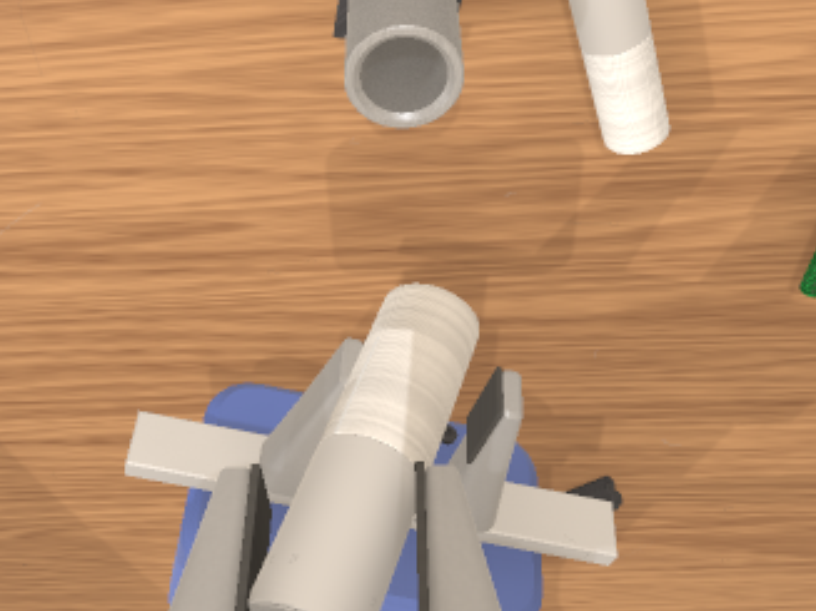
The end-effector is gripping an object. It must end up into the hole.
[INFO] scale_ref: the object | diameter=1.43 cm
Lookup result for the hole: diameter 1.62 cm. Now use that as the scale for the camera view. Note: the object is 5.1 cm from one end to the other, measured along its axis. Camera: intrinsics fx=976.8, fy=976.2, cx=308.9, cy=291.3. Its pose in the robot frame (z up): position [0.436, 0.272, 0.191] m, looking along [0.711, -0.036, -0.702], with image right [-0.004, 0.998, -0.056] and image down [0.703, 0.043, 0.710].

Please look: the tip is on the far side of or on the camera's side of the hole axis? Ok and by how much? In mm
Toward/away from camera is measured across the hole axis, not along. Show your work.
Tip at [431, 317], hole at [403, 80]
Gap along the axis ≈ 58.2 mm
Pushed straight in, it lands at [421, 87]
Its miss has a component of 8.8 px away from the camera
Scale that way ≈ 4.64 px/mm
Offset = 8.8 / 4.64 = 1.9 mm
Answer: far side, 1.9 mm
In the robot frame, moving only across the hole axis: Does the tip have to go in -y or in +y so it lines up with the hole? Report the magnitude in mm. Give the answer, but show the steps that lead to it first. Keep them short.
Move right ≈ -3.1 mm, along [-0.11, 0.99, 0.00]
Move away from the camera ≈ -1.9 mm, along [0.99, 0.11, 0.00]
y: -3.1 × 0.99 + -1.9 × 0.11 = -3.3 mm
Answer: -y, 3.3 mm
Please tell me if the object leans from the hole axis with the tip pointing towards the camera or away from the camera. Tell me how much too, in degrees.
towards, 1°
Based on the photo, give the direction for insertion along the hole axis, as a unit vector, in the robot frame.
[0.00, 0.00, -1.00]
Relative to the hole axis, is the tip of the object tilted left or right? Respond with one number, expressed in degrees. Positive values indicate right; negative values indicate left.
19
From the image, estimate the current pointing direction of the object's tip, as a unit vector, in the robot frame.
[-0.05, 0.31, -0.95]
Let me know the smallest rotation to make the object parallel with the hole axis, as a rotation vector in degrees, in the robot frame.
[-18, -3, 0]
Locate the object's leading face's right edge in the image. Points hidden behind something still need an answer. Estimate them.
[480, 328]
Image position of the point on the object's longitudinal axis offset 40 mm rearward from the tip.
[332, 560]
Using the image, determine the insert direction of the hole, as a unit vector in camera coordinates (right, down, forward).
[0.06, -0.71, 0.70]
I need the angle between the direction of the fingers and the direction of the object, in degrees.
19°
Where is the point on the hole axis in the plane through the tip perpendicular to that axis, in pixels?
[408, 309]
